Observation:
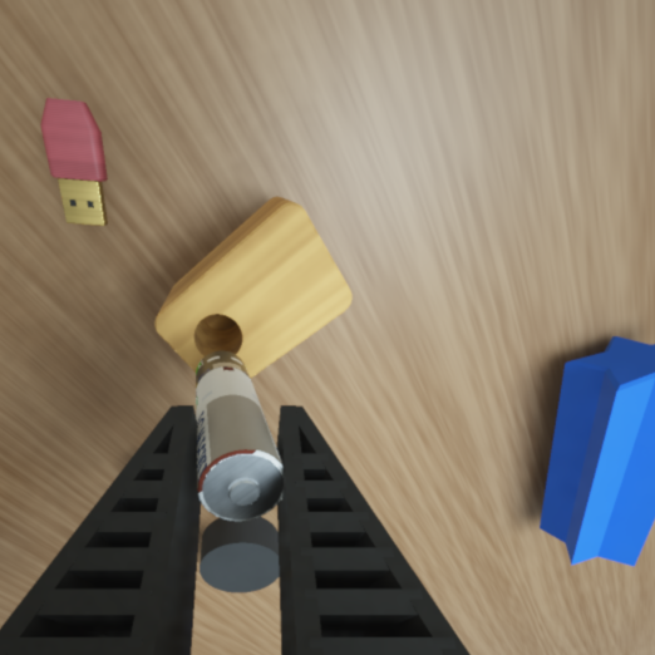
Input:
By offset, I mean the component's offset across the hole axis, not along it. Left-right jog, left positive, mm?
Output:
1.7 mm

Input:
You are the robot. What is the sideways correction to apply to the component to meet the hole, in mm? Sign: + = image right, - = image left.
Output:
-1.7 mm

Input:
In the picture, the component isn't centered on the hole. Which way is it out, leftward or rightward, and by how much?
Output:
Rightward, 1.7 mm

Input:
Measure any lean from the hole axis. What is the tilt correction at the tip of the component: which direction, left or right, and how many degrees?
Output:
Right, 5°

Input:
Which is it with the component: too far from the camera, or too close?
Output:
Too far from the camera, 4.6 mm.

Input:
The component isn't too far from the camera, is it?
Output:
Yes, it is.

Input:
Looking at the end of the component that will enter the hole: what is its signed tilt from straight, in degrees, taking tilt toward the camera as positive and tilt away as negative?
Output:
-6°
